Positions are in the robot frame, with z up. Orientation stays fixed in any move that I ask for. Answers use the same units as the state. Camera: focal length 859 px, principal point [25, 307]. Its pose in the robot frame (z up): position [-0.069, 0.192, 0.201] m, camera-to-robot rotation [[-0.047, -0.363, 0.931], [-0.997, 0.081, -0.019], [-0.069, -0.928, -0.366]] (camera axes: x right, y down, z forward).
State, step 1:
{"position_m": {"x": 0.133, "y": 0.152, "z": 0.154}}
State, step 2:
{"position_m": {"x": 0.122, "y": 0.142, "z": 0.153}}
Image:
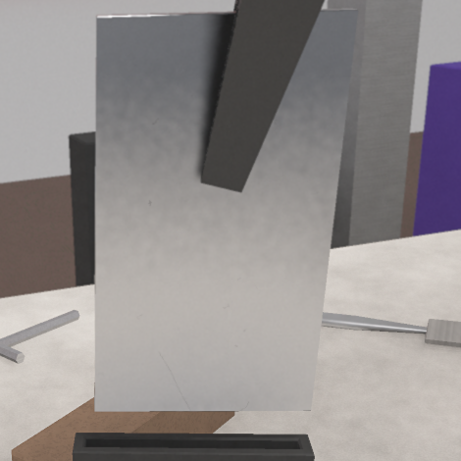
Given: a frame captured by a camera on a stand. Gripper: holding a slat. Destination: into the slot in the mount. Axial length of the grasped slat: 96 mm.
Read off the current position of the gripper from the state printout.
{"x": 0.122, "y": 0.142, "z": 0.153}

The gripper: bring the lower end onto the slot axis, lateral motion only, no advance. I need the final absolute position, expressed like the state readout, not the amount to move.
{"x": 0.122, "y": 0.145, "z": 0.153}

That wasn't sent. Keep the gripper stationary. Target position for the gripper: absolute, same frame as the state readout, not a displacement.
{"x": 0.122, "y": 0.142, "z": 0.153}

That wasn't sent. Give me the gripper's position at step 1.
{"x": 0.133, "y": 0.152, "z": 0.154}
